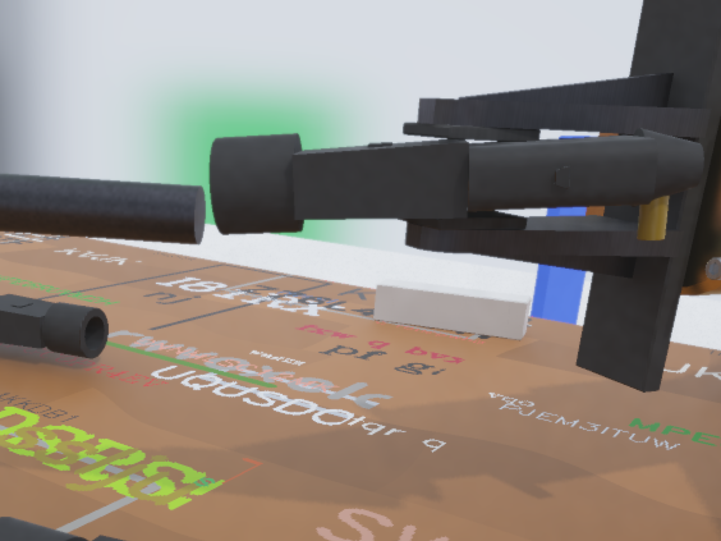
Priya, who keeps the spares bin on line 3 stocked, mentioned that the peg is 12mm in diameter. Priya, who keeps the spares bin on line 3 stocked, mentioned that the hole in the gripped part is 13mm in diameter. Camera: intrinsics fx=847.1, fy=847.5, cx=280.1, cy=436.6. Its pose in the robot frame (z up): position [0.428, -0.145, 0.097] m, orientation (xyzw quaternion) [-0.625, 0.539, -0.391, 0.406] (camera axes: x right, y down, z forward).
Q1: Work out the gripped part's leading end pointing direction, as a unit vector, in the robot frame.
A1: [0.02, 0.99, -0.10]

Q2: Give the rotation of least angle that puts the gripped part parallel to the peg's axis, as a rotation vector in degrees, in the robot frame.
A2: [6, 0, 1]

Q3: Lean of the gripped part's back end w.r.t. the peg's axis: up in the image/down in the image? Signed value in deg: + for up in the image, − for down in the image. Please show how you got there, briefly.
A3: Leading end at (219, 187)
50 mm back along its center line: (466, 175)
If it were straight, that would be at (464, 202)
The difference has a component of 26.7 px up in the image
At about 5.25 px/mm, that's 26.7 / 5.25 = 5.1 mm
Its back end leans asin(5.1 / 50) = 6° that way, so its leading end points down in the image
Answer: 6

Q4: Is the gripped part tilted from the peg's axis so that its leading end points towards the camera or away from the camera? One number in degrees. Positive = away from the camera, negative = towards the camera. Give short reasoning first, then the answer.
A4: If it were straight, the gripped part would be seen about 80° from end-on
It's seen about 78° from end-on
Its back end leans 80 - 78 = 2° towards the camera, so its leading end points away from the camera
Answer: 2

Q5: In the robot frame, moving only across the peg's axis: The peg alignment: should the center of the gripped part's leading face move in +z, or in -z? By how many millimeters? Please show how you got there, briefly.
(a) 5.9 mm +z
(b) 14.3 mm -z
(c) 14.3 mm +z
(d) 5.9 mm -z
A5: Move down in the image ≈ 5.9 mm, along [-0.11, 0.00, -0.99]
Move away from the camera ≈ 0.1 mm, along [0.99, 0.00, -0.11]
z: 5.9 × -0.99 + 0.1 × -0.11 = -5.9 mm
Answer: d
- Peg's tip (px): (200, 215)
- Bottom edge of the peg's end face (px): (199, 245)
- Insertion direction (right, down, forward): [-0.99, -0.09, 0.09]
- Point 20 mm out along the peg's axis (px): (295, 222)
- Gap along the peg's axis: 3.8 mm
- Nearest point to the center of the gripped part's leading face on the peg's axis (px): (218, 216)
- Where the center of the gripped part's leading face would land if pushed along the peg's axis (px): (201, 186)
